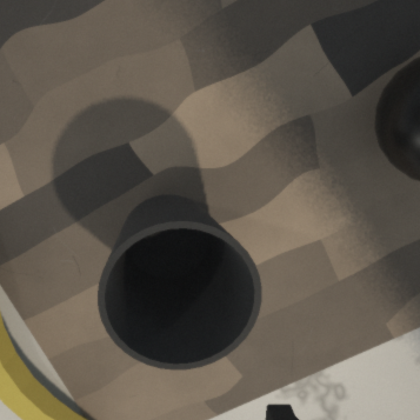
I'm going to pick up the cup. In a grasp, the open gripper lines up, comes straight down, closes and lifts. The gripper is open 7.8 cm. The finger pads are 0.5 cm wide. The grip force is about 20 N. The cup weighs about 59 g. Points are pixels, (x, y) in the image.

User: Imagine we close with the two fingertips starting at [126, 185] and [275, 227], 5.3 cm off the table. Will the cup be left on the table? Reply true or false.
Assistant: true
